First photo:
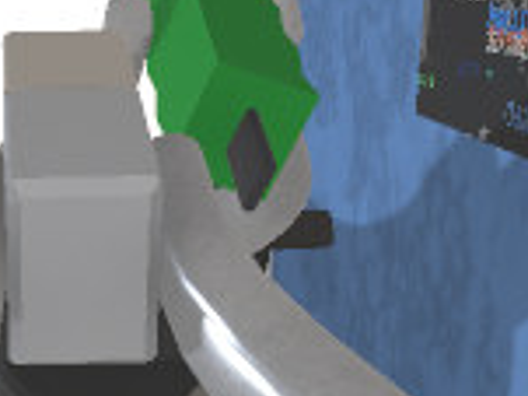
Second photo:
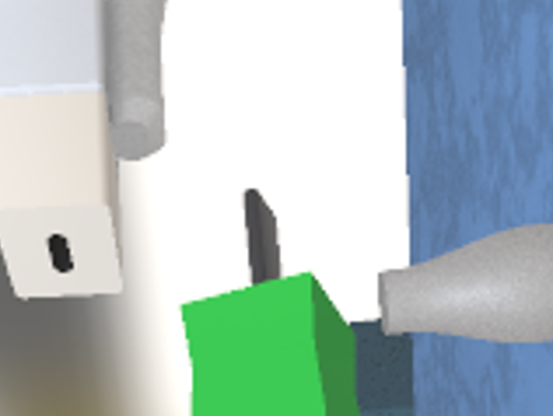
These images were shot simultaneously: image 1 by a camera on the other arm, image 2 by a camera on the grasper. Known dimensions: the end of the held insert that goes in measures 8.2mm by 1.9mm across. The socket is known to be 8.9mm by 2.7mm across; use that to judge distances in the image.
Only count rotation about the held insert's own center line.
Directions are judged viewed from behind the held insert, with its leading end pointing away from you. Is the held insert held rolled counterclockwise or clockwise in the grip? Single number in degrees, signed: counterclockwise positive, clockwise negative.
20.8
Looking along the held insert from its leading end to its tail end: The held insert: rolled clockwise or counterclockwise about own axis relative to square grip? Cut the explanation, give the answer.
clockwise
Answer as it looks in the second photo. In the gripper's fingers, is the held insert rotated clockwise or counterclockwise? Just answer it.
counterclockwise
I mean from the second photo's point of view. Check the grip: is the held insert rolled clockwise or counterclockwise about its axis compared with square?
counterclockwise
